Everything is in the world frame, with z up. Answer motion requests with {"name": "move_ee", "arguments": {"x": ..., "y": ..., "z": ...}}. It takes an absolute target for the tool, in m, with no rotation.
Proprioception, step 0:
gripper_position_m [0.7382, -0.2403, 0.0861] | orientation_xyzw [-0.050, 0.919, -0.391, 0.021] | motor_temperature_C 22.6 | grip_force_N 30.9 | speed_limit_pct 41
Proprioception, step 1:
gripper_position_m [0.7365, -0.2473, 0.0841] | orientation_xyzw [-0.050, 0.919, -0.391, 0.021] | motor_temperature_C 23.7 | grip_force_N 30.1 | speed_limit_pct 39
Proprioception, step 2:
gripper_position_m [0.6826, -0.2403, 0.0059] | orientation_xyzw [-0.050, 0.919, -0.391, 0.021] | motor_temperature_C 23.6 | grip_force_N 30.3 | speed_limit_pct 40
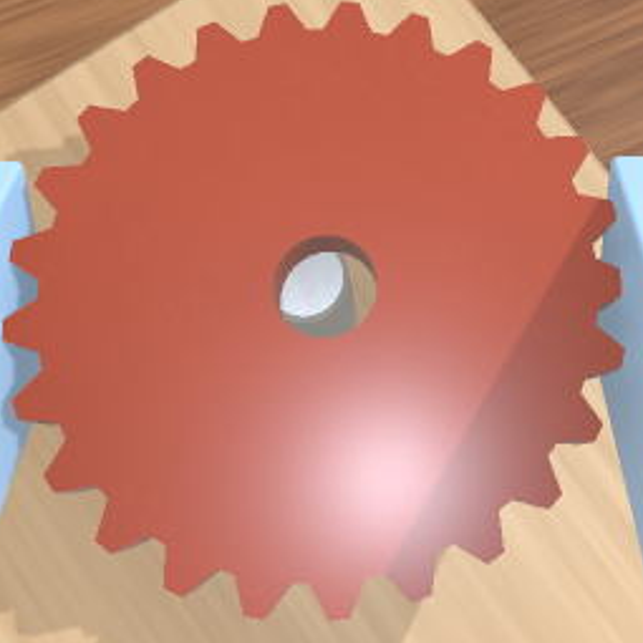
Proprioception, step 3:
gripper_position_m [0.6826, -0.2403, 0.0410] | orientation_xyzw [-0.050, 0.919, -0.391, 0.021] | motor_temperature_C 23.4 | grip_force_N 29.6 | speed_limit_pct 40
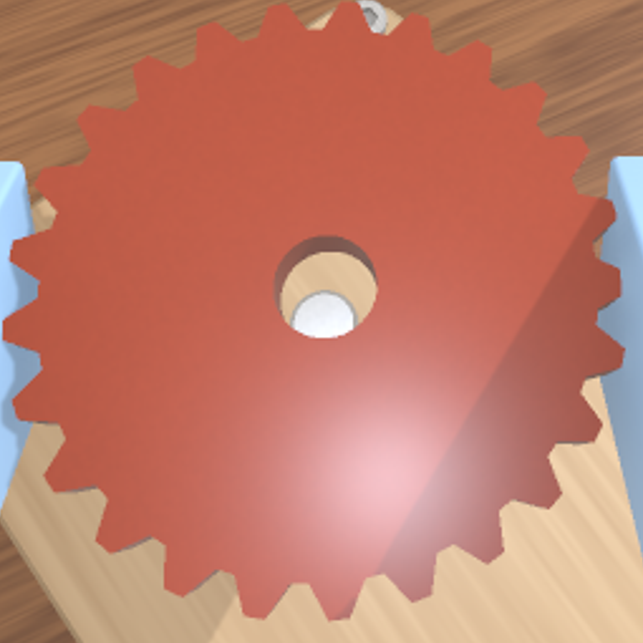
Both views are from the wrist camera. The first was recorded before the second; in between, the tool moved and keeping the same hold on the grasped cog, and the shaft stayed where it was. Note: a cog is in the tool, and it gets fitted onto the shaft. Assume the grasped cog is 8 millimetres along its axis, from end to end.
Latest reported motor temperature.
23.4 C
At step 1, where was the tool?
[0.7365, -0.2473, 0.0841]
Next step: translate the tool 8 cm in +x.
{"name": "move_ee", "arguments": {"x": 0.7626, "y": -0.2403, "z": 0.0410}}
